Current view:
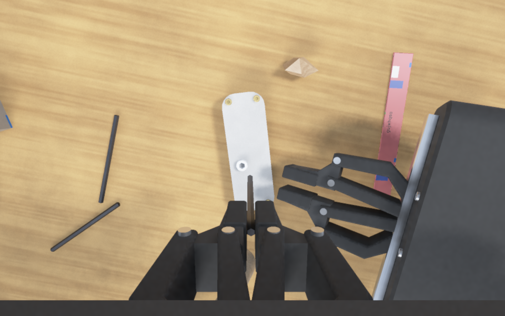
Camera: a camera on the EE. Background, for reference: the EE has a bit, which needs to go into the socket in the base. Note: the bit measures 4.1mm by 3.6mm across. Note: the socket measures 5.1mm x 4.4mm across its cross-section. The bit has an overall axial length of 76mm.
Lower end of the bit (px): [250, 177]
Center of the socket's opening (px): [241, 165]
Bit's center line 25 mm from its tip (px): [250, 190]

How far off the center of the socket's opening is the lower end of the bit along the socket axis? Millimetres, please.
Can't tell exactly when looking along the axis: probably 6 to 29 mm. A side view would settle it.
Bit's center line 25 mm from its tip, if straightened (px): [249, 189]
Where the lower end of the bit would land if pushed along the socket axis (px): [250, 168]

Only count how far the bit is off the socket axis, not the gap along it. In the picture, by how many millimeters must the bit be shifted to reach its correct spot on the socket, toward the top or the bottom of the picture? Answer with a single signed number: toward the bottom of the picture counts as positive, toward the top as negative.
-2.4 mm

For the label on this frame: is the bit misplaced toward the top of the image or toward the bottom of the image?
Bottom

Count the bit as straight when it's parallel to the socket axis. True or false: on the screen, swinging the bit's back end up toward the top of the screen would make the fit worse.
False

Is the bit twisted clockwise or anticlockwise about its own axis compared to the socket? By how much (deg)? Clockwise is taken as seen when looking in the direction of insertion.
Hard to tell from this view: somewhere between 14° clockwise and 31° anticlockwise. A closer look or another angle would help.

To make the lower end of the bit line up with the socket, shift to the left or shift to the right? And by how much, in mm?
Left, 6.3 mm

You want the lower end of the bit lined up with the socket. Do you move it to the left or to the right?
Left

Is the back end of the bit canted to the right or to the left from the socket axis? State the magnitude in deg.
Right, 1°
